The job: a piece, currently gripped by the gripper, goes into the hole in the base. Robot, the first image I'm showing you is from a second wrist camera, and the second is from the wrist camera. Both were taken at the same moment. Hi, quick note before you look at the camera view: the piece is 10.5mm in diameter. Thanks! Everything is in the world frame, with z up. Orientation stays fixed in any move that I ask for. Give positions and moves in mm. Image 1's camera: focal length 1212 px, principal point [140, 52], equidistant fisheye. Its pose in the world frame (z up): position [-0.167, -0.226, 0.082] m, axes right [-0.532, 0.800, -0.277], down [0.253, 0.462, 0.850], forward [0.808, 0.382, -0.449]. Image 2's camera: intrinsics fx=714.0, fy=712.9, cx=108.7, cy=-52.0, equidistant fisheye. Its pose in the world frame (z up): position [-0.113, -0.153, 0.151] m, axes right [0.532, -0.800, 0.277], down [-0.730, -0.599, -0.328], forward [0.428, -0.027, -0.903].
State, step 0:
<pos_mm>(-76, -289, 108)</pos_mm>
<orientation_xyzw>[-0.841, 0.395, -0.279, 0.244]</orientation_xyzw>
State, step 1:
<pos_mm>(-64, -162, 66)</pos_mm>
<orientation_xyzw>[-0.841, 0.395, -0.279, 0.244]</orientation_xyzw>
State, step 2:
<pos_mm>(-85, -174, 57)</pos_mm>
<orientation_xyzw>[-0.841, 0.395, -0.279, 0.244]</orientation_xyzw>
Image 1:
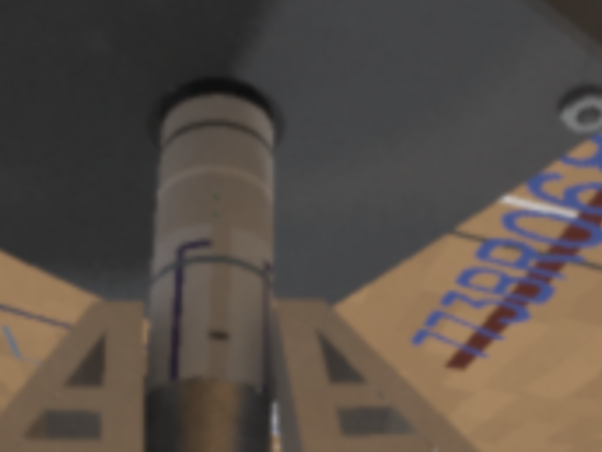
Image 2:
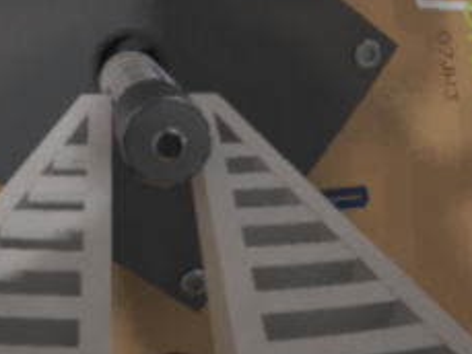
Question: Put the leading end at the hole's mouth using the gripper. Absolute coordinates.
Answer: (-82, -173, 55)
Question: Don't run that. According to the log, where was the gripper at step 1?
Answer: (-64, -162, 66)
